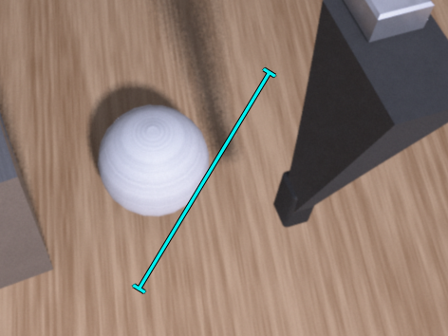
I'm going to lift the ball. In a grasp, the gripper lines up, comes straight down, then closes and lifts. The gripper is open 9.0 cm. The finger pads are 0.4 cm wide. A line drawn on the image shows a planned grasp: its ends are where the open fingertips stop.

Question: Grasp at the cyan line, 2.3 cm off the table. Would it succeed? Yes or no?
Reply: No
